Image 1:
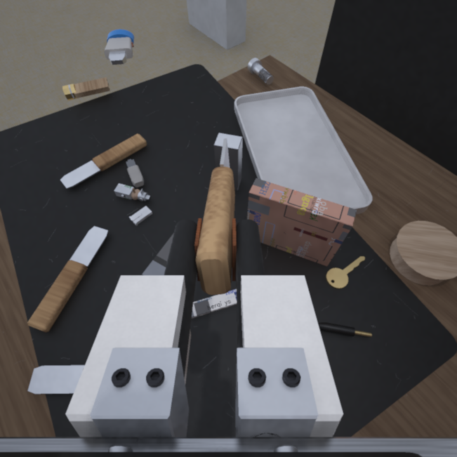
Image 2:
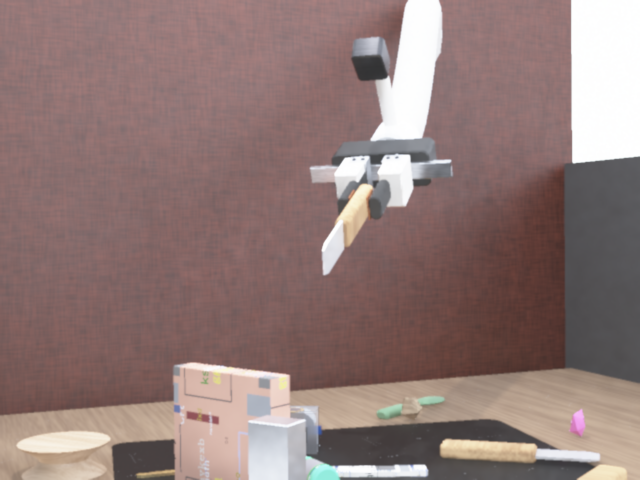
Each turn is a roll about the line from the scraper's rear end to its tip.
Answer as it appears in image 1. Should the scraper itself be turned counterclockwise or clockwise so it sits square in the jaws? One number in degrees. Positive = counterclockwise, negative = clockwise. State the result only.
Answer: -5.3
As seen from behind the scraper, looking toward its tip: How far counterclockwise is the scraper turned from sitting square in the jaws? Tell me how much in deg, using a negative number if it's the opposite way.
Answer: +5.3
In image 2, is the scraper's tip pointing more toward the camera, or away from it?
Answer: Toward
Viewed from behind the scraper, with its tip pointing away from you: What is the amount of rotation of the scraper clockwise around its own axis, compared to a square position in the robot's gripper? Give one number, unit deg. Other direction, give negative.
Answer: -5.3
